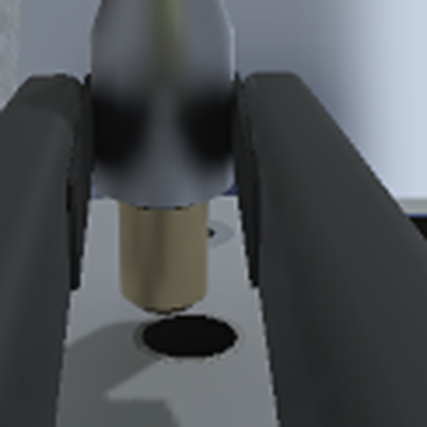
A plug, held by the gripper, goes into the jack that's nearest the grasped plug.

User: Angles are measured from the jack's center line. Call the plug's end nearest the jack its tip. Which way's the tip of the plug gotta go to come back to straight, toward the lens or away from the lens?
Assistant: Toward

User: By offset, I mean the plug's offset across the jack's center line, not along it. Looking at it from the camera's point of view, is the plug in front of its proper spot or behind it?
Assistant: behind

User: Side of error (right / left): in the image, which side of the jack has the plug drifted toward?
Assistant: Left

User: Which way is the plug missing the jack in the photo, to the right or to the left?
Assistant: It's missing it to the left.
